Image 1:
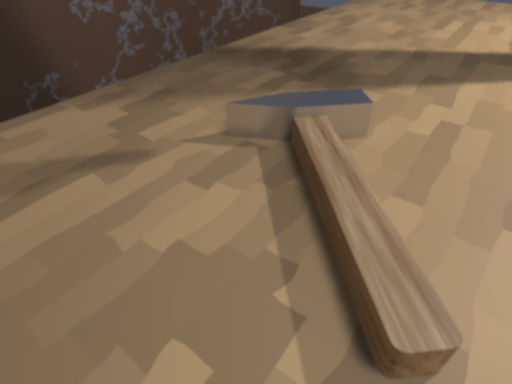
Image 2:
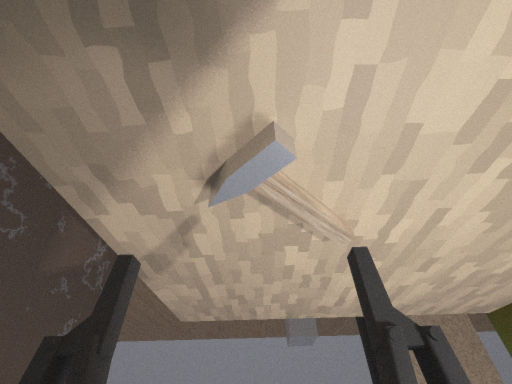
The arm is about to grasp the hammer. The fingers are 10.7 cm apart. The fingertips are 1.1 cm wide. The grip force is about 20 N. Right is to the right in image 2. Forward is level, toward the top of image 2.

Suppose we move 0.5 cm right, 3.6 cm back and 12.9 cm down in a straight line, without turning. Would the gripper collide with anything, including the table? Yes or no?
No
